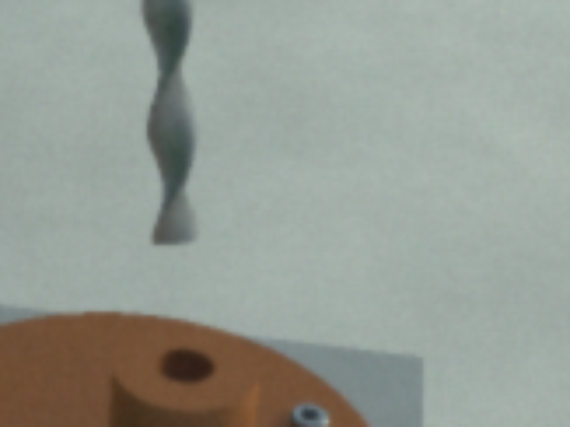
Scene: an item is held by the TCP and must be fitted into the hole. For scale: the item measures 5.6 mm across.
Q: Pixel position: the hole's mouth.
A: [185, 365]
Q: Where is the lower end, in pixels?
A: [175, 240]
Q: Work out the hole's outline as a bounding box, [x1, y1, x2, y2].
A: [156, 348, 214, 383]
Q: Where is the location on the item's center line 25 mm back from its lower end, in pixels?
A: [168, 26]
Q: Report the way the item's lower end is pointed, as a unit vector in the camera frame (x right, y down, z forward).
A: [0.09, 0.89, 0.45]
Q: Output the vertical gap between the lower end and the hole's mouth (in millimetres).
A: 13.8 mm
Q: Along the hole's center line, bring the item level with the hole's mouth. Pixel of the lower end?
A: [167, 338]
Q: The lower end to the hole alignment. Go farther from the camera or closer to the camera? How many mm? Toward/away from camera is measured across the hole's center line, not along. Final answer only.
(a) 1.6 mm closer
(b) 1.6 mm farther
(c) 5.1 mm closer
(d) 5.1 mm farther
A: c
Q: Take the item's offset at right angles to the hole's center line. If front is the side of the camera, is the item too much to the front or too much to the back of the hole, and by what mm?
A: Too much to the back, 5.1 mm.
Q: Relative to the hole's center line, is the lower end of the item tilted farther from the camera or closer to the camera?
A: Closer
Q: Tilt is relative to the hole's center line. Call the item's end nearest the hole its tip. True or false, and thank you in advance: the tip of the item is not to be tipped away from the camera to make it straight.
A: False
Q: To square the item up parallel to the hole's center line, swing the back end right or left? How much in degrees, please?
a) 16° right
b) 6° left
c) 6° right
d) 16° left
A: c
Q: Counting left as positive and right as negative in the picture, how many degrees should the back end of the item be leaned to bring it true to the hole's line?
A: -6°
